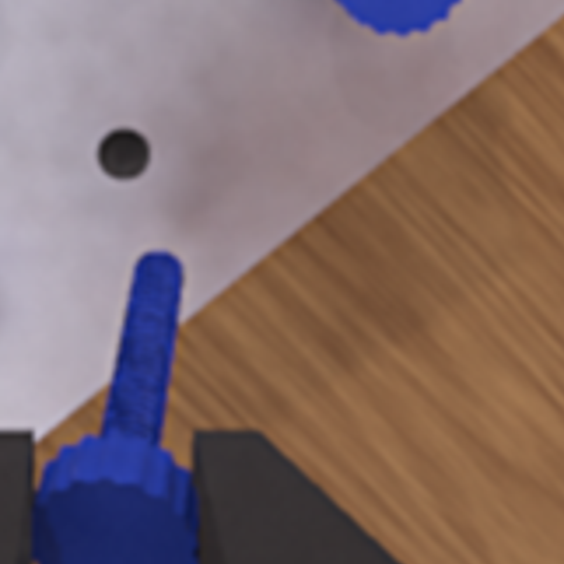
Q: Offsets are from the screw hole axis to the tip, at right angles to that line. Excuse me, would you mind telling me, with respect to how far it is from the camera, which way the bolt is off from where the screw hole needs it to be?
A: Too far from the camera
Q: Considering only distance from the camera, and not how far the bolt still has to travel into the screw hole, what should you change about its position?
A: Move it closer to the camera
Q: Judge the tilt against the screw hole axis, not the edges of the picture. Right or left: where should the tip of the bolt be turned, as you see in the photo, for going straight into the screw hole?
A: left
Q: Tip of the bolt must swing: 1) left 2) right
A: 1
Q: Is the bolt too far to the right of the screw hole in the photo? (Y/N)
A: Y
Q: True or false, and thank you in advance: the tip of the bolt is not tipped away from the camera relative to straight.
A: True
